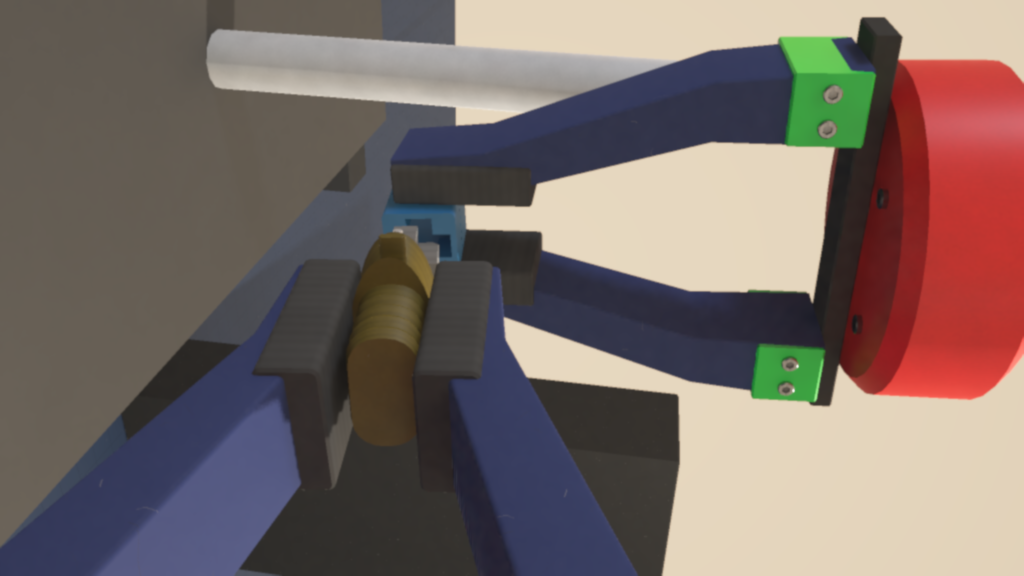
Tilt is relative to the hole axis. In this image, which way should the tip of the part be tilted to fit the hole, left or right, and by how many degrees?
Right, 2 degrees
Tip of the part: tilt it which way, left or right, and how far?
2° to the right
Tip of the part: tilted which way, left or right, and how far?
2° to the left
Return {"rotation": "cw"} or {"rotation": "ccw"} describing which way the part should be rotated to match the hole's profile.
{"rotation": "ccw"}
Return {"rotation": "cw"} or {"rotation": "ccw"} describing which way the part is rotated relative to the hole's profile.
{"rotation": "cw"}
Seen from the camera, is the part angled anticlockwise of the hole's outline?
No
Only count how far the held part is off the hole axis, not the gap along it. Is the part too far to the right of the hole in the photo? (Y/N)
N
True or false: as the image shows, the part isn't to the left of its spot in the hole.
False
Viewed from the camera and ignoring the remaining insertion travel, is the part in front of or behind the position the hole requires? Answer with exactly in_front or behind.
in_front
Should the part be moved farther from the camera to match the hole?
Yes
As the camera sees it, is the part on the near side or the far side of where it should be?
the near side
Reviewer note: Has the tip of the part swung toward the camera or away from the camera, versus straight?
The tip has swung 8° away from the camera.
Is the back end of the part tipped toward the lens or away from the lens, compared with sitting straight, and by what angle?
Toward the lens, 8°
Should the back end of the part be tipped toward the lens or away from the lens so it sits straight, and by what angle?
Away from the lens, 8°
